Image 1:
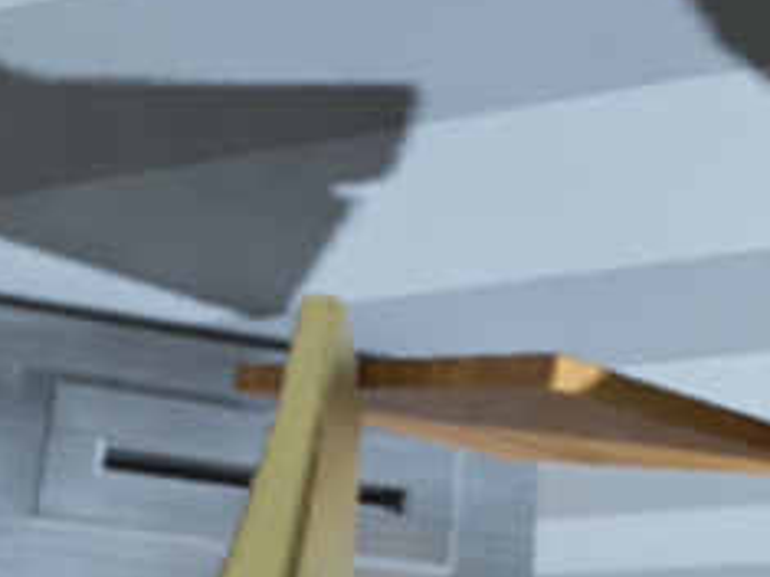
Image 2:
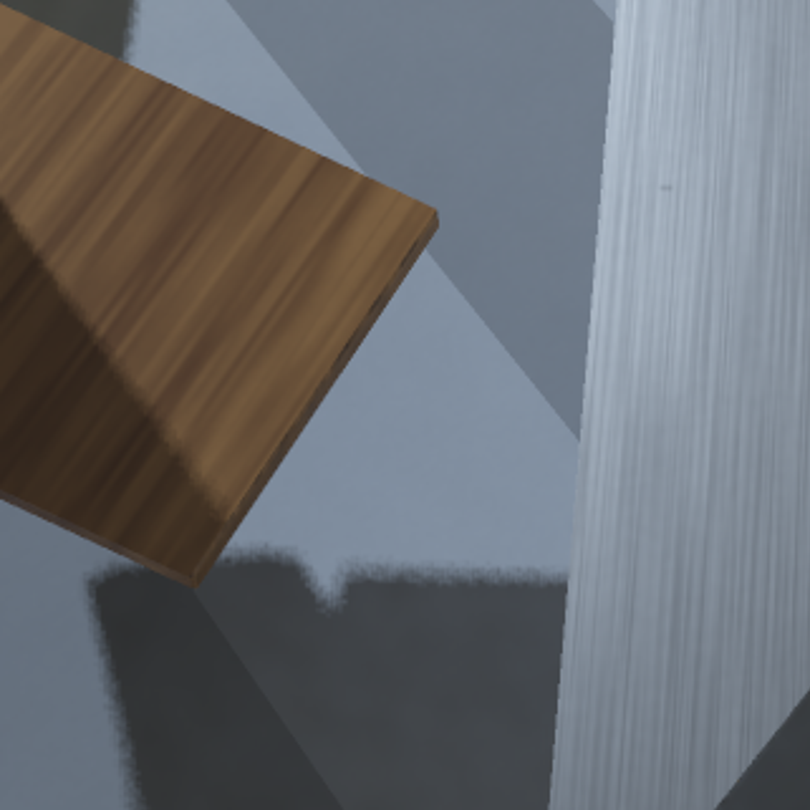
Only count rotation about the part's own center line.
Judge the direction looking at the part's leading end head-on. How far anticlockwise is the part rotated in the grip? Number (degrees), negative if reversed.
14

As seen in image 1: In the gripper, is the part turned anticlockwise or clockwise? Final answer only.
clockwise

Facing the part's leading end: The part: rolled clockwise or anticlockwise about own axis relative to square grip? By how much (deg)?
anticlockwise, 14 deg

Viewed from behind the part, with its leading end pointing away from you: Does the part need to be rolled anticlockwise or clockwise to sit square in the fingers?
anticlockwise
